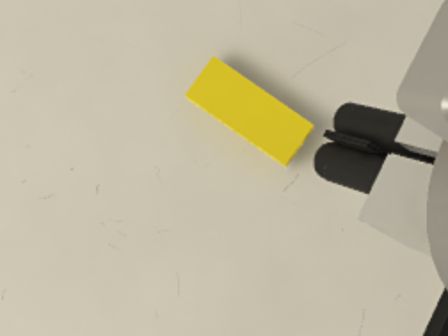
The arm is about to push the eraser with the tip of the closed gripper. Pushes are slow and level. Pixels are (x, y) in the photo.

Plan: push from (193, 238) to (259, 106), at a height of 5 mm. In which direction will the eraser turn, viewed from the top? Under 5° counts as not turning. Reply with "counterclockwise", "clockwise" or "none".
counterclockwise
